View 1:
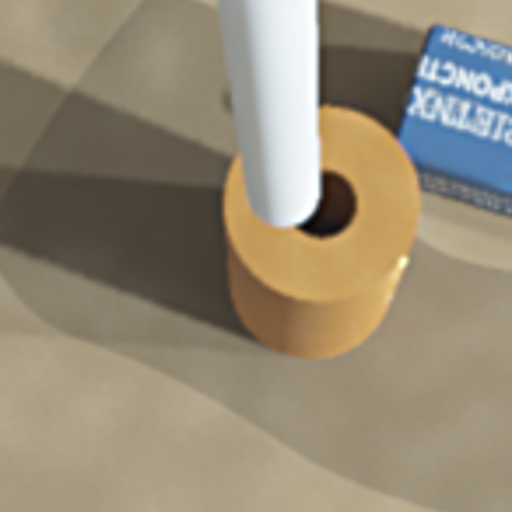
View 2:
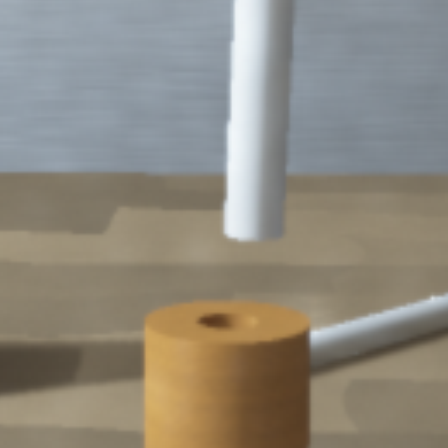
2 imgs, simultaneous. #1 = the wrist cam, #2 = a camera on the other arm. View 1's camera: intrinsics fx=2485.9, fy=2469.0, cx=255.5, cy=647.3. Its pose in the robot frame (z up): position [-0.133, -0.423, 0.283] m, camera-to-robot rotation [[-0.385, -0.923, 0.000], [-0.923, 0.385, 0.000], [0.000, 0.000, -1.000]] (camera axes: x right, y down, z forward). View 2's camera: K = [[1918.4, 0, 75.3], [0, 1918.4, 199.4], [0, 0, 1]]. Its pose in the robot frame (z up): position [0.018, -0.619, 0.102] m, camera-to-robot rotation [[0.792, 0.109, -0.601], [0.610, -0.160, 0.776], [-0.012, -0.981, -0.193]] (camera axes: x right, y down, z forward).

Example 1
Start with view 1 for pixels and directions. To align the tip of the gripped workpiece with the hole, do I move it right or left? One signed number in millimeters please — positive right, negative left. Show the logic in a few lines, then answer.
Leading end at (281, 190), hole at (322, 204)
Gap along the axis ≈ 9.4 mm
Pushed straight in, it lands at (280, 209)
Its miss has a component of 41.7 px left
Scale that way ≈ 10.55 px/mm
Offset = 41.7 / 10.55 = 4.0 mm
Final answer: 4.0
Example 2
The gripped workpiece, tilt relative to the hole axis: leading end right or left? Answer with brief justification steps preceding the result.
Leading end at (281, 190)
50 mm back along its center line: (269, 42)
If it were straight, that would be at (289, 61)
The difference has a component of 19.7 px left
At about 14.1 px/mm, that's 19.7 / 14.1 = 1.4 mm
Its top leans asin(1.4 / 50) = 2° that way, so its leading end points right
Final answer: Right
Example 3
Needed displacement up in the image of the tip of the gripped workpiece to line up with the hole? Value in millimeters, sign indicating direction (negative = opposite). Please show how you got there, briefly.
Leading end at (281, 190), hole at (322, 204)
Gap along the axis ≈ 9.4 mm
Pushed straight in, it lands at (280, 209)
Its miss has a component of 5.1 px down in the image
Scale that way ≈ 10.48 px/mm
Offset = 5.1 / 10.48 = 0.5 mm
Final answer: 0.5
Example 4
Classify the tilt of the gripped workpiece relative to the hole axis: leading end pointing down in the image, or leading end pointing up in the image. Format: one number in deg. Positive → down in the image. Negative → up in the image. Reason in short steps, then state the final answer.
Leading end at (281, 190)
50 mm back along its center line: (269, 42)
If it were straight, that would be at (289, 61)
The difference has a component of 19.1 px up in the image
At about 14.01 px/mm, that's 19.1 / 14.01 = 1.4 mm
Its top leans asin(1.4 / 50) = 2° that way, so its leading end points down in the image
Final answer: 2
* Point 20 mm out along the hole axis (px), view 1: (328, 162)
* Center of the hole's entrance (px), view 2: (227, 321)
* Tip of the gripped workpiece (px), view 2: (254, 233)
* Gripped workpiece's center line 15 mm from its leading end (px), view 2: (260, 101)
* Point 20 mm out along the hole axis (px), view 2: (227, 144)
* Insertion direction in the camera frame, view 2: [0.01, 0.98, 0.19]
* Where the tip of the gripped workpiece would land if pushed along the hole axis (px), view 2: (253, 315)
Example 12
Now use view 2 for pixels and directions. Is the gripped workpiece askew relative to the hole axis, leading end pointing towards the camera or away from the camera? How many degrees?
0 degrees
